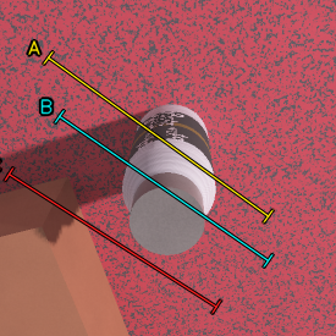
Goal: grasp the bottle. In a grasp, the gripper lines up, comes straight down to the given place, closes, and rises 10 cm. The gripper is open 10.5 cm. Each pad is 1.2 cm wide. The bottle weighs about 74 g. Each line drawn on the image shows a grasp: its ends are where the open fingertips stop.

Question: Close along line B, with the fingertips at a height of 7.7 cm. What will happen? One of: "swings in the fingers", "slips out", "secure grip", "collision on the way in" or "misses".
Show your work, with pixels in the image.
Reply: Open fingertips: (59, 116) and (268, 260)
Way in: clear.
The fingers overlap it by 2.2 cm from their tips.
Width at the pads: 3.1 cm
Once gripped, the pads press on it about 25° from head-on.
Weight: about 74 g
Center of mass: (170, 169), 0.2 cm horizontally from the middle of where it's gripped
The pads can hold that.
Answer: secure grip
